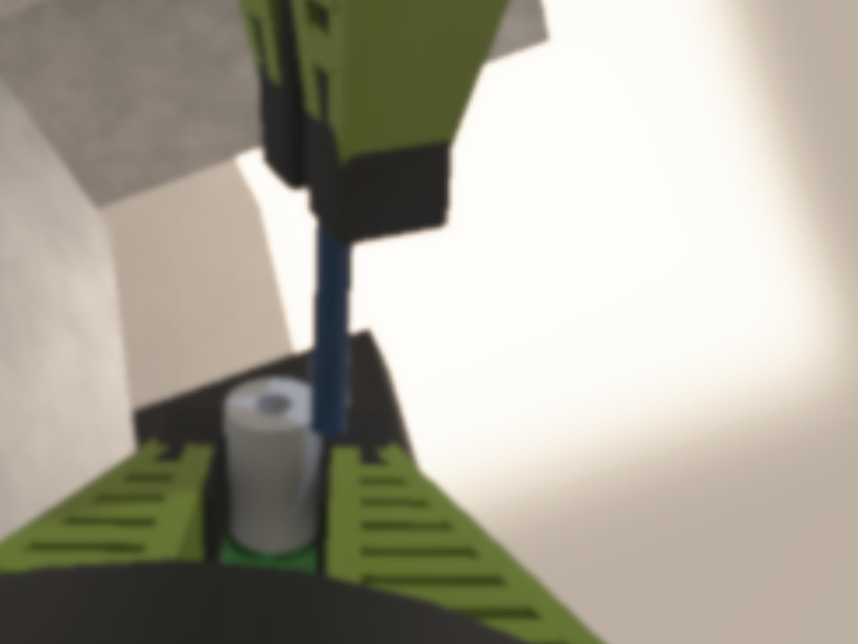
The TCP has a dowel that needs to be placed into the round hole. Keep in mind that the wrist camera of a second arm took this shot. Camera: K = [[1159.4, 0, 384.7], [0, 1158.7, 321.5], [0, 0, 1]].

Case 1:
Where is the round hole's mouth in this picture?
[273, 404]

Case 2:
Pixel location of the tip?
[327, 426]

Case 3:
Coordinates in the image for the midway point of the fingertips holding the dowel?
[350, 194]

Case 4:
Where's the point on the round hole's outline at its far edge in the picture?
[273, 393]

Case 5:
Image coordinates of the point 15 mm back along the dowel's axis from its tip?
[331, 318]

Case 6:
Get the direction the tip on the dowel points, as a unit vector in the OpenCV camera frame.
[-0.05, 0.87, 0.49]

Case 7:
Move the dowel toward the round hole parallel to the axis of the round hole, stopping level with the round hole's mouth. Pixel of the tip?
[327, 440]

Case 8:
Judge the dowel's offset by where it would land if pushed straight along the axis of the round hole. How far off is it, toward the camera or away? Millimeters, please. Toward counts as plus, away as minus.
+8.1 mm
